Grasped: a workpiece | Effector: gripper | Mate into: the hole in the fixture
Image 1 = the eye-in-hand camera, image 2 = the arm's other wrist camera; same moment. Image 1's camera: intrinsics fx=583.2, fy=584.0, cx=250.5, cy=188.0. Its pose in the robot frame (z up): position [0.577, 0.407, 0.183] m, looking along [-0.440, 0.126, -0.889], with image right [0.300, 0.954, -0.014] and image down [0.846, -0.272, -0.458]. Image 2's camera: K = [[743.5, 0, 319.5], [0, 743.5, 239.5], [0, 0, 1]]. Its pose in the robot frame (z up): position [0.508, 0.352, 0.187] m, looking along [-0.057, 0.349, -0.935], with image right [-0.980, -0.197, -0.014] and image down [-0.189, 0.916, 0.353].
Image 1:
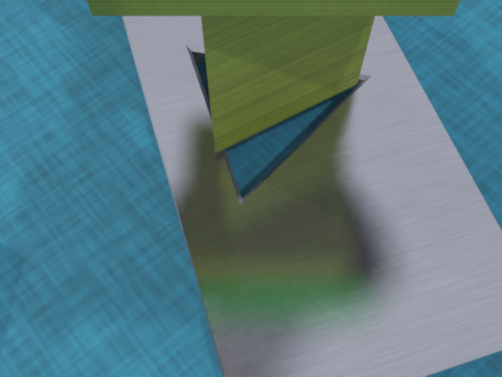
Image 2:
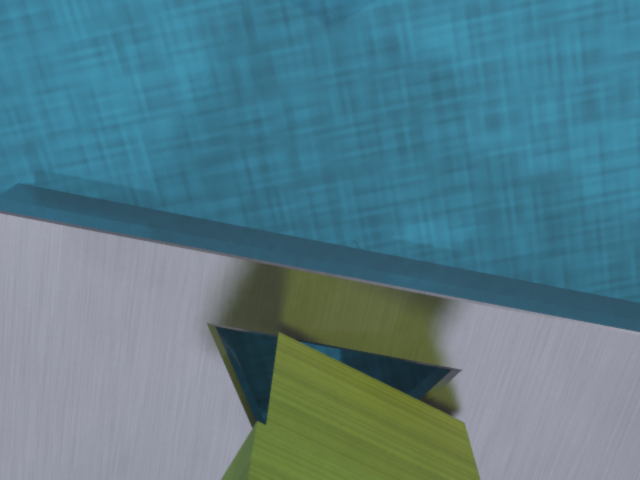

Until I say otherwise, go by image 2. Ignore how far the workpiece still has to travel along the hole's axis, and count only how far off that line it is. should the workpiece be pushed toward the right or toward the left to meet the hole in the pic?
toward the left
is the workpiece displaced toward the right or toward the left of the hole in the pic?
toward the right
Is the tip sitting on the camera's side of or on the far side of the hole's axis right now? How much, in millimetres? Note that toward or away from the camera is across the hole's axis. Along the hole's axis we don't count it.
far side, 2.1 mm
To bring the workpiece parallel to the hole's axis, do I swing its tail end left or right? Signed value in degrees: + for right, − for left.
0.0
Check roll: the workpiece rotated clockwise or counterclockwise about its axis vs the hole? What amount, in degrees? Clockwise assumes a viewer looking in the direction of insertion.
clockwise, 17.4°
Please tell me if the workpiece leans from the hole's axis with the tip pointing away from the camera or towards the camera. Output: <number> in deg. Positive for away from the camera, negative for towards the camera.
-0.9
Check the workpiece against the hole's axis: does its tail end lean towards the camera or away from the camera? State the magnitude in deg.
away, 0.9°
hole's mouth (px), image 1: x=265, y=104
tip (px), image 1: x=264, y=84
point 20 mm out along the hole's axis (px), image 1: x=266, y=53
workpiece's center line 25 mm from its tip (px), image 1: x=266, y=14
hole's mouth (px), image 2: x=320, y=409
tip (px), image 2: x=343, y=423
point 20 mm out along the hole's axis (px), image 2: x=319, y=472
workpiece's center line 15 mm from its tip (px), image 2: x=344, y=472
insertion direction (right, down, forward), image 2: [0.01, -0.35, 0.94]
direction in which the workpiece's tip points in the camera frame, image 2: [0.01, -0.37, 0.93]
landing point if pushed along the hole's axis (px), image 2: x=343, y=418
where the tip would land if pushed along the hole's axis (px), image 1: x=264, y=88
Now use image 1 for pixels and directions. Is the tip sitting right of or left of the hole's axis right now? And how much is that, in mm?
left, 0.5 mm
